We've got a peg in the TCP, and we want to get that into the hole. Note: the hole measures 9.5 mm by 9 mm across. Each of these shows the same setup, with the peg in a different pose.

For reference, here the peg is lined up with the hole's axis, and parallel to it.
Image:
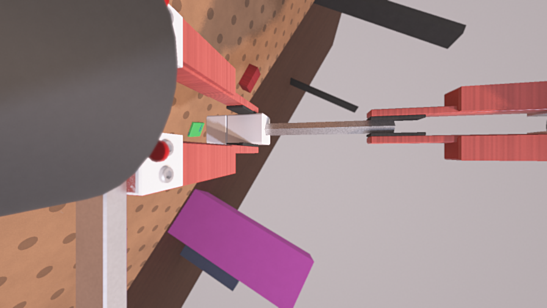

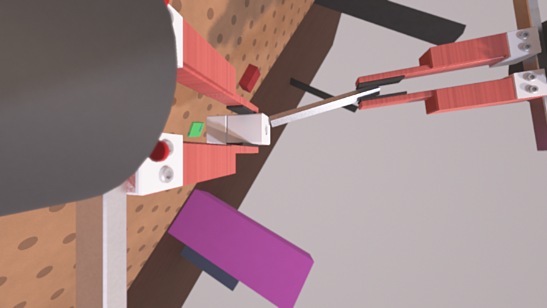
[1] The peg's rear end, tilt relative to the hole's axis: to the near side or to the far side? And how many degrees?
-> 13.3° to the far side
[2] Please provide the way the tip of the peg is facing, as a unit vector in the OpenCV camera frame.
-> [-0.96, 0.28, 0.03]

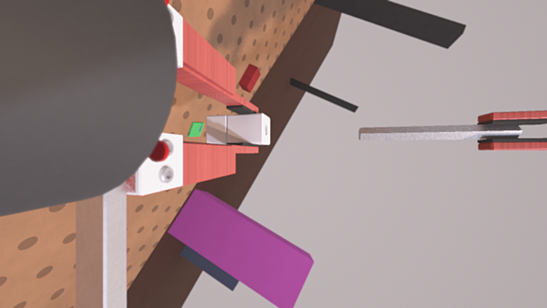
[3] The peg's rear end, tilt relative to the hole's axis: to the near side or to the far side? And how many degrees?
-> 0.0°
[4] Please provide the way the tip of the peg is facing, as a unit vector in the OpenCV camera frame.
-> [-0.97, 0.00, 0.23]

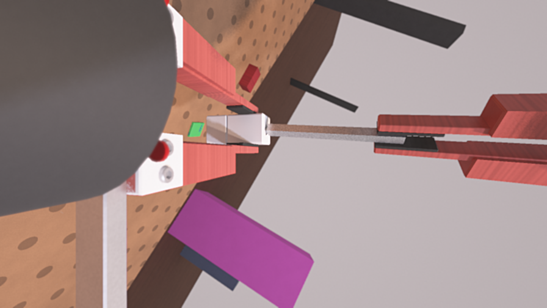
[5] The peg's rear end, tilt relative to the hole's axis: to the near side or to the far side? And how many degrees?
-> 9.1° to the near side
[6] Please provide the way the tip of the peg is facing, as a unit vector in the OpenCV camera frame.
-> [-0.93, -0.09, 0.37]

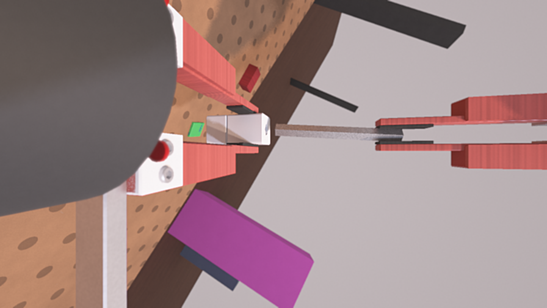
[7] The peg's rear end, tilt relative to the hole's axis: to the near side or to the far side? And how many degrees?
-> 2.4° to the far side
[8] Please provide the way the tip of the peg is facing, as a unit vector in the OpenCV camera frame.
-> [-0.98, -0.07, 0.18]

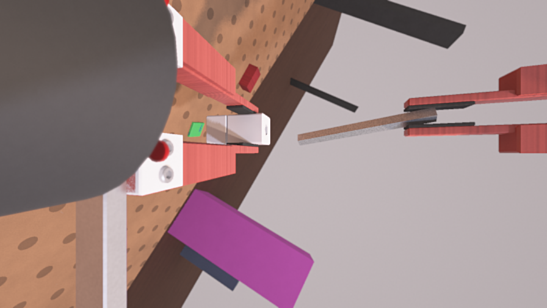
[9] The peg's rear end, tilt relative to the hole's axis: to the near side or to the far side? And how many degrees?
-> 11.3° to the near side
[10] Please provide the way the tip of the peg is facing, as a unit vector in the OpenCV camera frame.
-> [-0.89, 0.15, 0.42]
